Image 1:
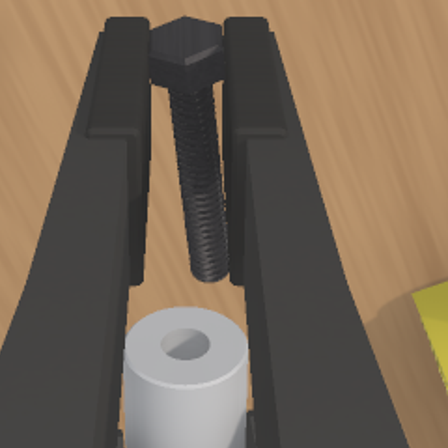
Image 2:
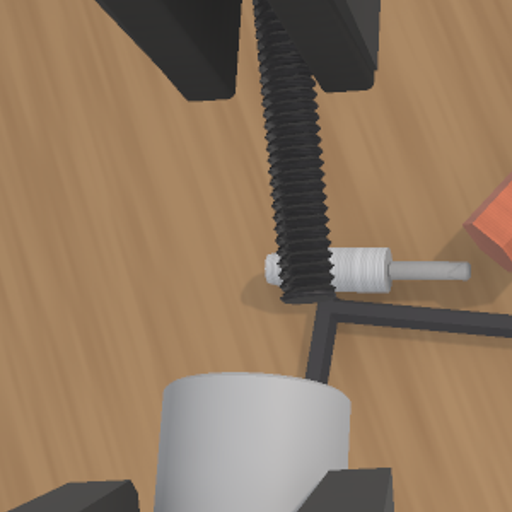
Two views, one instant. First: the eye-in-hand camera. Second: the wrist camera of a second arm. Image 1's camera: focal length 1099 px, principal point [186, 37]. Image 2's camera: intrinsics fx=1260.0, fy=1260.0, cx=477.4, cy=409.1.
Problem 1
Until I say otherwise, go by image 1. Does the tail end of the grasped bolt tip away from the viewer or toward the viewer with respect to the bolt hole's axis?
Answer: Toward
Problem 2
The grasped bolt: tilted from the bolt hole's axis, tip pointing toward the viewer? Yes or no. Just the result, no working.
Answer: No
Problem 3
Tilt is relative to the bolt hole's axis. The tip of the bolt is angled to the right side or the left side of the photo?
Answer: It is angled to the right side.
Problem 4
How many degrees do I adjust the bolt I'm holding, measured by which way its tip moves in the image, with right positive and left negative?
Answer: -5°
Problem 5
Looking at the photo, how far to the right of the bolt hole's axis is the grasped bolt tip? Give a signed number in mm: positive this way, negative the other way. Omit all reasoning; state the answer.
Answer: 3.7
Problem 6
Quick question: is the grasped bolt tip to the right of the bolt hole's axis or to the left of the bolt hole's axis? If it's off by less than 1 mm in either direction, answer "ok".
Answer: Right
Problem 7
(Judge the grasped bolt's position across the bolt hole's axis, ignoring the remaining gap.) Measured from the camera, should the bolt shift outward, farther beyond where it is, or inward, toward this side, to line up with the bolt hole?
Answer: Inward
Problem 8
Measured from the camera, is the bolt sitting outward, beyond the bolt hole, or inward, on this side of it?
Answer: Outward
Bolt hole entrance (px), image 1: [185, 343]
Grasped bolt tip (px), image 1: [210, 269]
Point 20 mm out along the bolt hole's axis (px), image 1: [185, 228]
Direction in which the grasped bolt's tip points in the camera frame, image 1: [0.09, 0.82, 0.57]
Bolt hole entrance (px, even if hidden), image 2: [258, 395]
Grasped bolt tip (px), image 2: [309, 299]
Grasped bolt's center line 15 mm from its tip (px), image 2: [295, 158]
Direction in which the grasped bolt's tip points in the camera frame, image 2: [0.10, 0.99, -0.05]
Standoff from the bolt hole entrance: 10.9 mm
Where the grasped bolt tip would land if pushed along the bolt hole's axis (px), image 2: [303, 402]
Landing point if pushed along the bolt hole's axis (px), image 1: [210, 330]
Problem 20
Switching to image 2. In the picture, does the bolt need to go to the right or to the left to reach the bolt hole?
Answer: It needs to go to the left.
